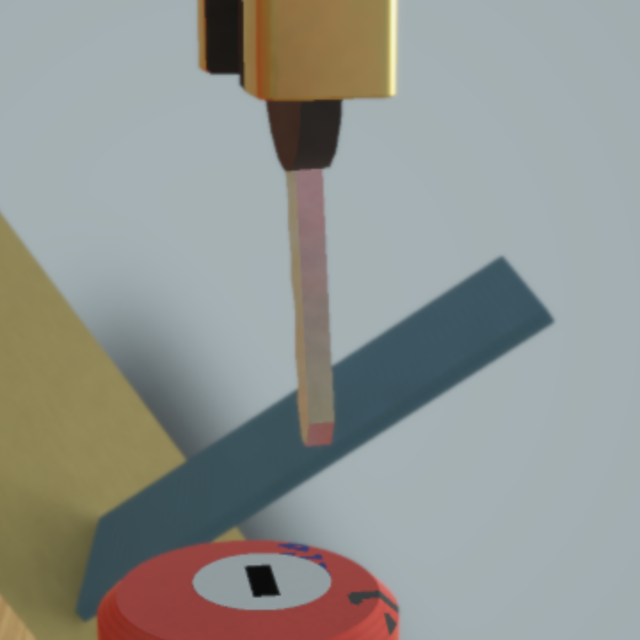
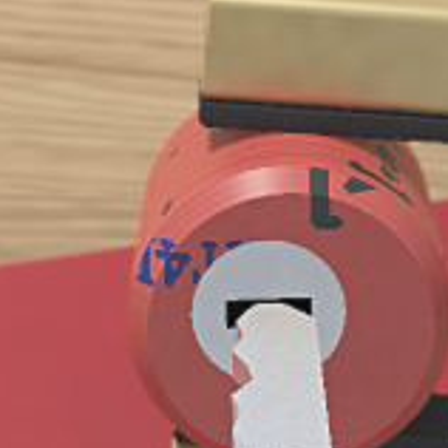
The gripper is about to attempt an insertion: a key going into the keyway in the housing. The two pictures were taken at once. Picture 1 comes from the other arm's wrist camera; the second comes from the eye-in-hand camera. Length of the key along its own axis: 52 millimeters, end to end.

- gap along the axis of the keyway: 14 mm
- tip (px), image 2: [268, 317]
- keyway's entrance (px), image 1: [262, 580]
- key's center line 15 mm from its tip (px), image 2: [275, 407]
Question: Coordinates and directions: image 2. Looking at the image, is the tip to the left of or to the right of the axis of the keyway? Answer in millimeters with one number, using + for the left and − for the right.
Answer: 0
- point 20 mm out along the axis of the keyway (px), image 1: [259, 377]
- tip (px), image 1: [316, 441]
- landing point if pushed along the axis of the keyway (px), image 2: [267, 254]
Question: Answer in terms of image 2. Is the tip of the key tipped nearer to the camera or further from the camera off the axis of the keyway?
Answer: nearer
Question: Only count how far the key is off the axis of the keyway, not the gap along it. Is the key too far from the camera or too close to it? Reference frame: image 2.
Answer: Too close to the camera, by 5 mm.
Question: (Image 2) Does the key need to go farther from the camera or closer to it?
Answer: Farther from the camera, by 5 mm.
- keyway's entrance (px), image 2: [268, 312]
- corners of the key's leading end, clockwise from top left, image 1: [302, 438], [326, 436], [330, 443], [305, 446]
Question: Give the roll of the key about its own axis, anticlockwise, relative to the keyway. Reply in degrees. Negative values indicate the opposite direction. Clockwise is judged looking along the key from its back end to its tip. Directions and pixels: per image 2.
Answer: 0.0
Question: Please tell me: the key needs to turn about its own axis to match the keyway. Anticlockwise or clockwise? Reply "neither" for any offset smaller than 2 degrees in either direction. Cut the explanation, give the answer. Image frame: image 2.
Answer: neither
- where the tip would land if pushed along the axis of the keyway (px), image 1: [316, 577]
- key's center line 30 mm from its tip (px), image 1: [300, 117]
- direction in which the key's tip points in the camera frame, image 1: [0.06, 0.97, 0.25]
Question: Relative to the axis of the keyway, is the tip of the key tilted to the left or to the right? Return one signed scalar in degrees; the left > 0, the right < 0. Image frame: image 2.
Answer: 1.4
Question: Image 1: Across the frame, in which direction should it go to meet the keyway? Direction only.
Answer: left
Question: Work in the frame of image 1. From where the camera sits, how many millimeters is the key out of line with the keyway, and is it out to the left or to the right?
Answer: 5 mm, to the right
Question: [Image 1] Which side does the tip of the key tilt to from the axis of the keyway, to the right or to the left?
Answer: right
